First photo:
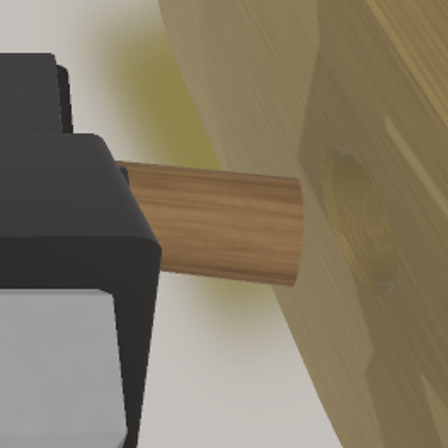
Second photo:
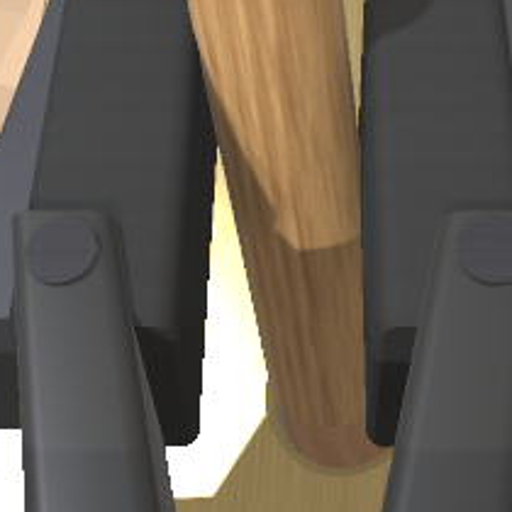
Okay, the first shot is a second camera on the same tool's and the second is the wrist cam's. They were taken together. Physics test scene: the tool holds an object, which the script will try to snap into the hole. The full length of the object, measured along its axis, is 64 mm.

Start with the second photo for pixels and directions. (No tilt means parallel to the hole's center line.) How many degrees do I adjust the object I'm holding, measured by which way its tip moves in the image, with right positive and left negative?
2°

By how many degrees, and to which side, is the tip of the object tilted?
2° to the left

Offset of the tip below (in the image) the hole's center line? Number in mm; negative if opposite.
-1

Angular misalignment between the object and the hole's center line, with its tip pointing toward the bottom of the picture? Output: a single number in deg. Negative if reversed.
22

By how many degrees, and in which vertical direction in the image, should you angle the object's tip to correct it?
22° up
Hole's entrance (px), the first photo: [356, 220]
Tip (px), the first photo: [293, 232]
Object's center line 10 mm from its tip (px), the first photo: [199, 221]
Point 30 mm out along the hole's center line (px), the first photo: [85, 285]
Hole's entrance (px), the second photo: [340, 392]
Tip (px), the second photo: [326, 373]
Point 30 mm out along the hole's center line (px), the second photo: [296, 323]
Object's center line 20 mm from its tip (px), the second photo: [306, 245]
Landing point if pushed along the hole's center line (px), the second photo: [335, 386]
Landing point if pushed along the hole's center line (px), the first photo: [352, 217]
